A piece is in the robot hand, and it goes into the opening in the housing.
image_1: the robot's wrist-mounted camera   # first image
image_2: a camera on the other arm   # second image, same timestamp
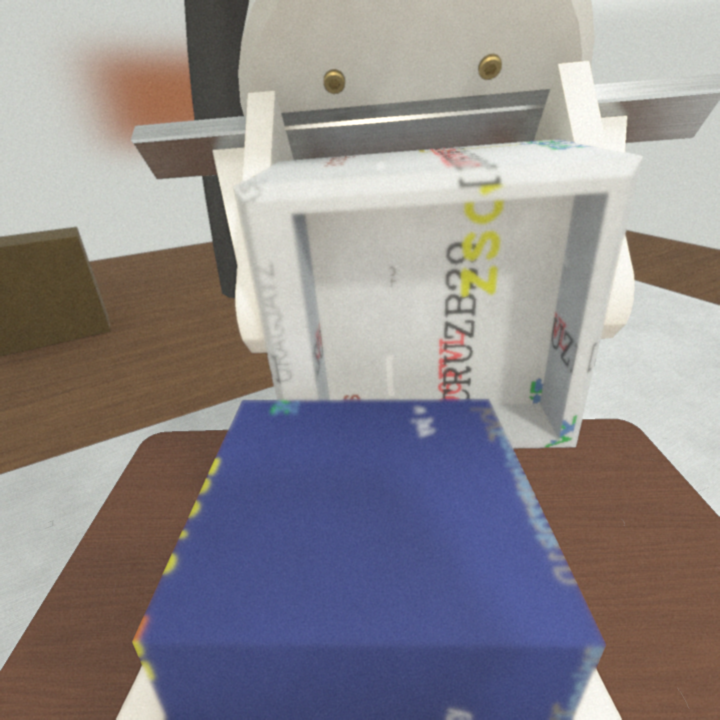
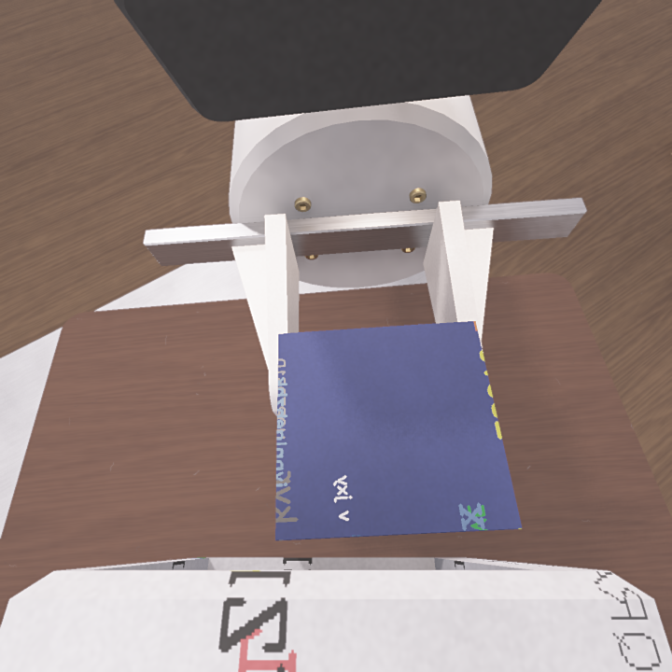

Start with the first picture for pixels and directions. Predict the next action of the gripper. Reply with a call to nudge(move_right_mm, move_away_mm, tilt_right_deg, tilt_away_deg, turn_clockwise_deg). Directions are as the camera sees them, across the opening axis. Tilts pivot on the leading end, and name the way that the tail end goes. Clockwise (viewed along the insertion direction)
nudge(15.5, -30.4, -3, 3, -3)
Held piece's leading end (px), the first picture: (365, 491)
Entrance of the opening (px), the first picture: (441, 341)
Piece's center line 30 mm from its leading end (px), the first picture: (366, 652)
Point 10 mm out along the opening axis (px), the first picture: (449, 372)
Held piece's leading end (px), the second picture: (388, 531)
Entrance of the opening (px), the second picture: (318, 561)
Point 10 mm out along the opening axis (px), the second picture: (319, 491)
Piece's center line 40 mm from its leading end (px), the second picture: (373, 365)
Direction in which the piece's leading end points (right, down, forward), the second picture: [0.04, 0.90, -0.43]
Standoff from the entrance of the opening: 5.0 mm
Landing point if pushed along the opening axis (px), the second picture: (390, 556)
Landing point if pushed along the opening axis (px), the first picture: (366, 472)

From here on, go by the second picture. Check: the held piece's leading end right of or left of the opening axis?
Right
